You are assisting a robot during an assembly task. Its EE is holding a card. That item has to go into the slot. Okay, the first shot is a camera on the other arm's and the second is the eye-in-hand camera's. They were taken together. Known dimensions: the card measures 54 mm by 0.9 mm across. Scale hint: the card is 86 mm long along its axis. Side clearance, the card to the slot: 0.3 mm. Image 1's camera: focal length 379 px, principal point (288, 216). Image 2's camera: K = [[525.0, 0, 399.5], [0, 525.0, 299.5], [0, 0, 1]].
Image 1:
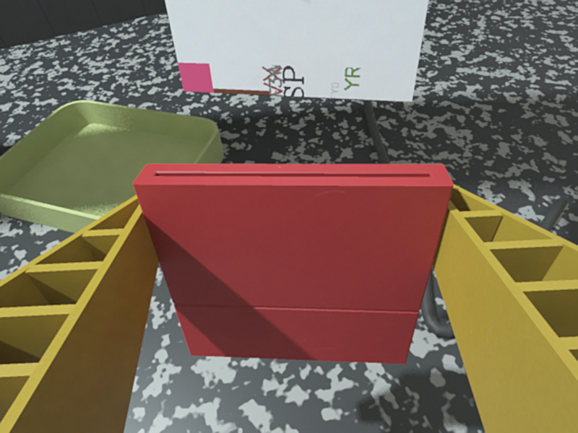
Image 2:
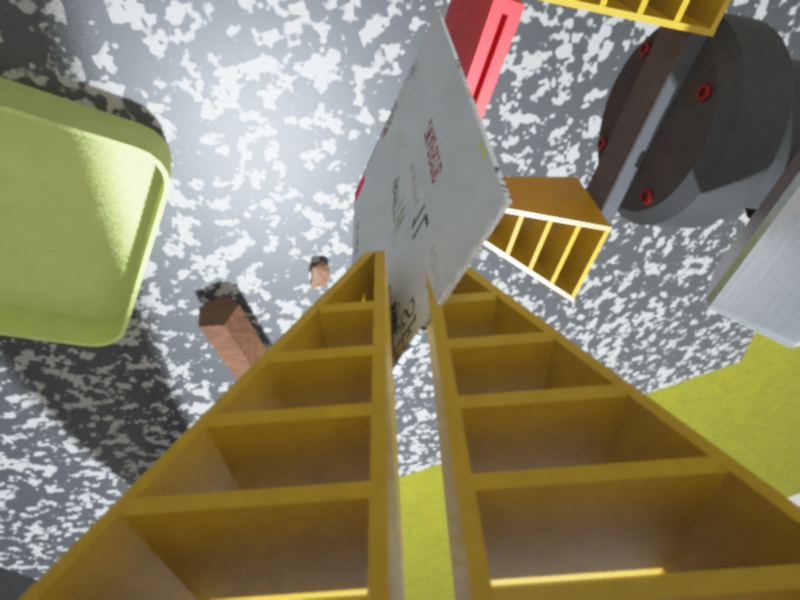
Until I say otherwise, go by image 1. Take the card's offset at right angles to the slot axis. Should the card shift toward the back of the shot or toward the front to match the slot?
Toward the front

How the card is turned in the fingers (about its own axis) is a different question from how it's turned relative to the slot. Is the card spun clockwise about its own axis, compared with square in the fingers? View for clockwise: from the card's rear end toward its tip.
yes

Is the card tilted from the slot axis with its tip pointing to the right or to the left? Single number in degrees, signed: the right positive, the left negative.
0

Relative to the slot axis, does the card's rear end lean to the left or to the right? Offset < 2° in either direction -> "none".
none

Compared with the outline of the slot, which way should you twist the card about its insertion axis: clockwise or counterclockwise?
Twist it counterclockwise.
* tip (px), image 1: (291, 96)
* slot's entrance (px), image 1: (289, 174)
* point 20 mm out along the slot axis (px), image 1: (285, 70)
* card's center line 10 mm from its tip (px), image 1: (289, 50)
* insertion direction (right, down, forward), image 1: [0.04, 0.79, 0.61]
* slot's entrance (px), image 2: (468, 116)
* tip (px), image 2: (392, 111)
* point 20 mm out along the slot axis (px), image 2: (479, 148)
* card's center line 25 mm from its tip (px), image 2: (395, 154)
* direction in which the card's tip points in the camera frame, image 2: [-0.04, -0.67, 0.74]
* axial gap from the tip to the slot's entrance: 8 mm
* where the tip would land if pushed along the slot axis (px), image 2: (391, 100)
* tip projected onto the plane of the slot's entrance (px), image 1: (292, 126)
